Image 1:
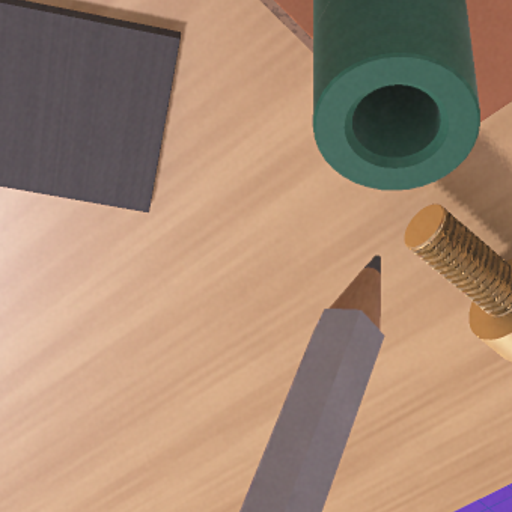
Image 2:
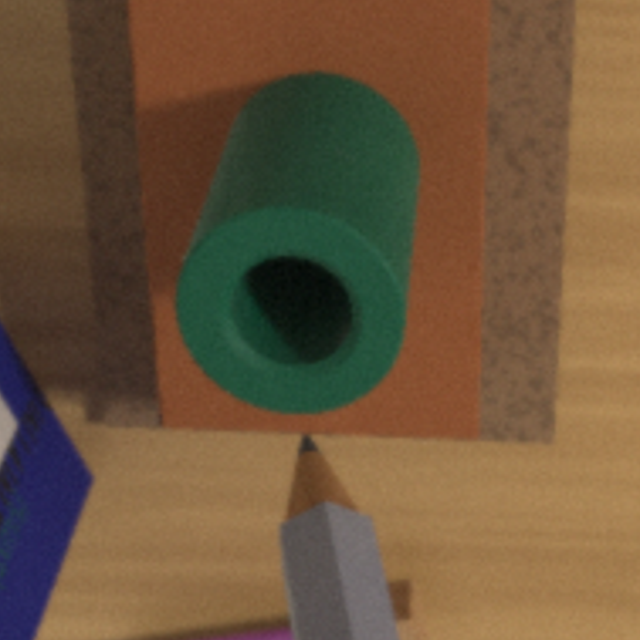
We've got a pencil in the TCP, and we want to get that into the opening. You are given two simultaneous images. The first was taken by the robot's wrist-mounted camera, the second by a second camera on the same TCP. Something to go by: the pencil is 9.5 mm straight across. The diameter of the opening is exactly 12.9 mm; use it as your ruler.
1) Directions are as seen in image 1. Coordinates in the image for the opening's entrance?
(396, 126)
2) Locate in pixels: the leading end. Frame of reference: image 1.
(377, 257)
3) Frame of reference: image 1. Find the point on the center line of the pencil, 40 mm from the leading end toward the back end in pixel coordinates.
(292, 481)
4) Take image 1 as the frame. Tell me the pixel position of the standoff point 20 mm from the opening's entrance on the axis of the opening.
(402, 217)
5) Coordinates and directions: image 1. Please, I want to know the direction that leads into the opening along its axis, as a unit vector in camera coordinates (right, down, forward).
[0.00, -0.76, 0.65]
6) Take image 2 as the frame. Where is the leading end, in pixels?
(306, 438)
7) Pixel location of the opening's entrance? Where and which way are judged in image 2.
(291, 316)
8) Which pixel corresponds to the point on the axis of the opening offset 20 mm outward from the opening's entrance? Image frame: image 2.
(273, 398)
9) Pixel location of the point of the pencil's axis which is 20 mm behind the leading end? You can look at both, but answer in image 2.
(333, 576)
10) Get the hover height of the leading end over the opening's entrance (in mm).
26 mm
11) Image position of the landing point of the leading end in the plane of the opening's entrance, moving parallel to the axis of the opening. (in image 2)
(326, 326)
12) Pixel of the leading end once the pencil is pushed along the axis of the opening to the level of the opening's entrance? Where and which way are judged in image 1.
(372, 135)
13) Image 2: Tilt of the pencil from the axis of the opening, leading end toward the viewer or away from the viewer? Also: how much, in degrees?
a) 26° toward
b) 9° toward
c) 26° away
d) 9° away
b
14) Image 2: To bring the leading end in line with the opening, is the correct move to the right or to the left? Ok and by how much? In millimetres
Left, 4 mm
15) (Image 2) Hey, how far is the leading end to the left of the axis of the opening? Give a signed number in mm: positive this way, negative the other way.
-4
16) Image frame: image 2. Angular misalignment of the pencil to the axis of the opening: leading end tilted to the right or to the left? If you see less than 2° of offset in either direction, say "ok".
Left
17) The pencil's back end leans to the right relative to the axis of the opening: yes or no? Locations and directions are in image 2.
Yes
